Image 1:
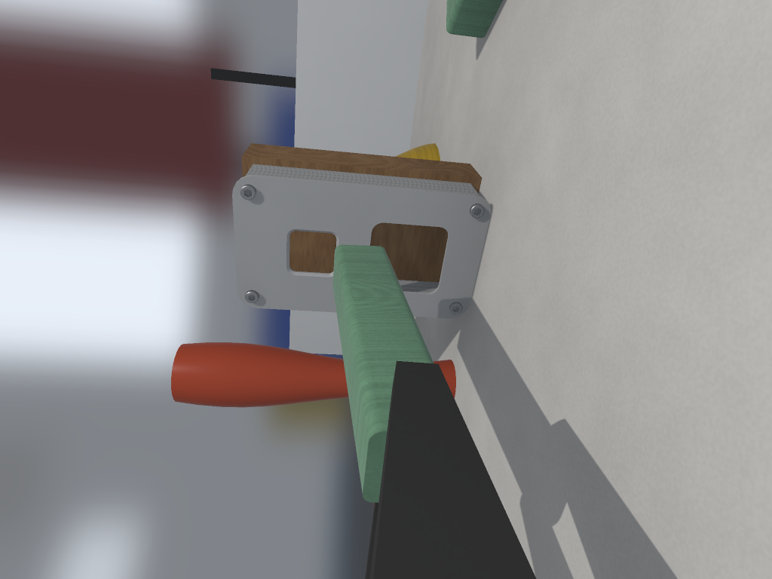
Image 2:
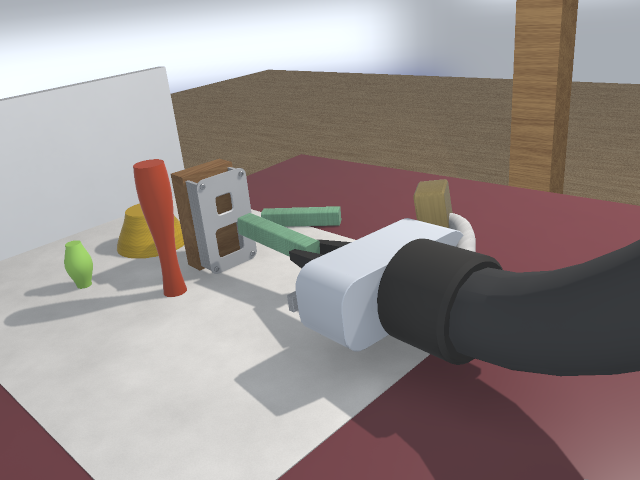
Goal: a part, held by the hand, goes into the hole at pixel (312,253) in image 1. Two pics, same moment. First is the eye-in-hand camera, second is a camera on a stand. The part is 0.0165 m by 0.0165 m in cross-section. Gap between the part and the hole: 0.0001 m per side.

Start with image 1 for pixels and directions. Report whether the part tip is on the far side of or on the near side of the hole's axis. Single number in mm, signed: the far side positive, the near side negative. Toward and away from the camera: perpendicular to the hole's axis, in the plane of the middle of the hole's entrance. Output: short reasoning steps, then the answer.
Image 1: tip at (358, 268), hole at (312, 253)
Image 2: tip at (245, 223), hole at (224, 203)
Let g be the gap along the axis, d the offset away from image 1's camera, and s the offset to the right in image 1
s ≈ 16.2 mm
In image 1 it looks 2.6 mm out along the axis: 0.44 g + 0.89 d - 0.09 s = 2.6
In image 2 it looks 22.6 mm out along the axis: 0.59 g - 0.66 d + 0.46 s = 22.6
Solving: g = 19.8 mm, d = -5.2 mm
=> -5.2
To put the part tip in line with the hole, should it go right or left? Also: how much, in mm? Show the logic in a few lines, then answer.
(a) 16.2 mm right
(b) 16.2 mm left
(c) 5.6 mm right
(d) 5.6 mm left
Tip at (358, 268), hole at (312, 253)
Gap along the axis ≈ 19.8 mm
Pushed straight in, it lands at (357, 243)
Its miss has a component of 44.7 px right
Scale that way ≈ 2.76 px/mm
Offset = 44.7 / 2.76 = 16.2 mm
=> b
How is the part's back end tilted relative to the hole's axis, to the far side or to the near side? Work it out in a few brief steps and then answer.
If it were straight, the part would be seen about 28° from end-on
It's seen about 25° from end-on
Its back end leans 28 - 25 = 3° to the near side, so its tip points to the far side
=> near side
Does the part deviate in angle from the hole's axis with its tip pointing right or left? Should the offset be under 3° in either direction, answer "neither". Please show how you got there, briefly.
Tip at (358, 268)
50 mm back along its center line: (382, 356)
If it were straight, that would be at (363, 367)
The difference has a component of 17.9 px right
At about 4.24 px/mm, that's 17.9 / 4.24 = 4.2 mm
Its back end leans asin(4.2 / 50) = 5° that way, so its tip points left
=> left
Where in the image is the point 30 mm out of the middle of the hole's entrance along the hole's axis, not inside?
(306, 296)
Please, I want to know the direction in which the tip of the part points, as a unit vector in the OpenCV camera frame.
[-0.16, -0.45, 0.88]
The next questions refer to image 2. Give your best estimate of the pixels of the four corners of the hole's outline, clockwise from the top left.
(215, 197), (230, 192), (233, 209), (218, 215)
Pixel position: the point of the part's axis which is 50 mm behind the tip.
(284, 240)
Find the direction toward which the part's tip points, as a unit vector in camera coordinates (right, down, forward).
[-0.73, -0.30, 0.62]
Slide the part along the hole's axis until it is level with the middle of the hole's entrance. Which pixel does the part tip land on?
(232, 218)
